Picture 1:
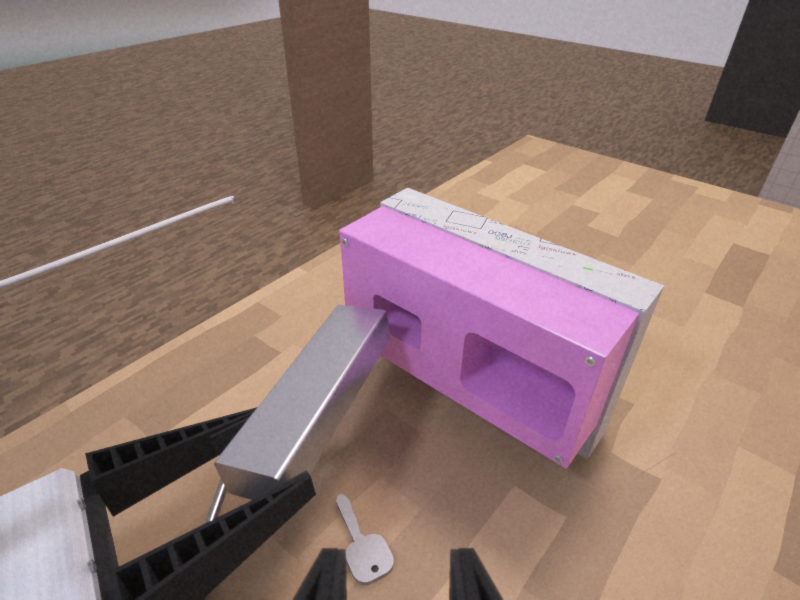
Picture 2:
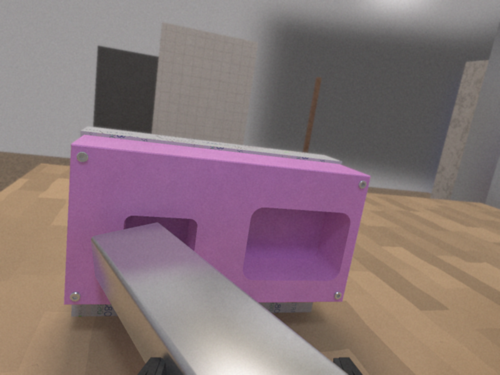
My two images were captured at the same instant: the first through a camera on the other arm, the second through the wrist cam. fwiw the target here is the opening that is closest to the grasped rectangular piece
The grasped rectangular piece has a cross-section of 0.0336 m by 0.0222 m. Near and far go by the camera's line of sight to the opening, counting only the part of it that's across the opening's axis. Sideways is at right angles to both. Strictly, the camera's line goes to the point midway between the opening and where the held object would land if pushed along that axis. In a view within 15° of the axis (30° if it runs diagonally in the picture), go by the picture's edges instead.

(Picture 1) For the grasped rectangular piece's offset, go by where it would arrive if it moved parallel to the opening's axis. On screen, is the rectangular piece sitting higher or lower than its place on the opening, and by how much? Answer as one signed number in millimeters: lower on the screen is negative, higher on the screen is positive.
+12.2 mm
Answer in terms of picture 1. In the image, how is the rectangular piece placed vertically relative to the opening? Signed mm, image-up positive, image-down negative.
+12.2 mm
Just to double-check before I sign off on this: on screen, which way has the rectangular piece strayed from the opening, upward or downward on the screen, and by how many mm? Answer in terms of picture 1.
Upward, 12.2 mm
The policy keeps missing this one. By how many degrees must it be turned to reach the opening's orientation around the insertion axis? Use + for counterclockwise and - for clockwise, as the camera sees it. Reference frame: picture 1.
-9°
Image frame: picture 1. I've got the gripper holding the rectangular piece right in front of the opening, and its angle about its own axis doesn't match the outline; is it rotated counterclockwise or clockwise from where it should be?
It's rotated 9° counterclockwise from where it should be.
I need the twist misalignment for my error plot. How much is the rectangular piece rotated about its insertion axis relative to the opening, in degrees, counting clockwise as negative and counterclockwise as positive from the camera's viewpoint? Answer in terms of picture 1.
9°
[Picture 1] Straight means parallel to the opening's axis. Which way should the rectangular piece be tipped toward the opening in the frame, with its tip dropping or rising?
dropping
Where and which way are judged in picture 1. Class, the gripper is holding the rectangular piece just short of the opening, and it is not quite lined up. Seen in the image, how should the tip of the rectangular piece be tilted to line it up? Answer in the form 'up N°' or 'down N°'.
down 14°
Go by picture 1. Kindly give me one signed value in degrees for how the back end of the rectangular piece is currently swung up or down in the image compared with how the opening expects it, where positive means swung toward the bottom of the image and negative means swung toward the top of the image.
+14°
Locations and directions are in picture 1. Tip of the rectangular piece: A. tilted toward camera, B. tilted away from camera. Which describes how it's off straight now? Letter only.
B
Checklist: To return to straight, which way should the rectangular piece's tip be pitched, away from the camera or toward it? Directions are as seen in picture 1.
The tip should be pitched 14° toward the camera.
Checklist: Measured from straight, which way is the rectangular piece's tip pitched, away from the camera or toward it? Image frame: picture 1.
The tip is pitched 14° away from the camera.
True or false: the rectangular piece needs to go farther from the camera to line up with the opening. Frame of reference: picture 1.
False
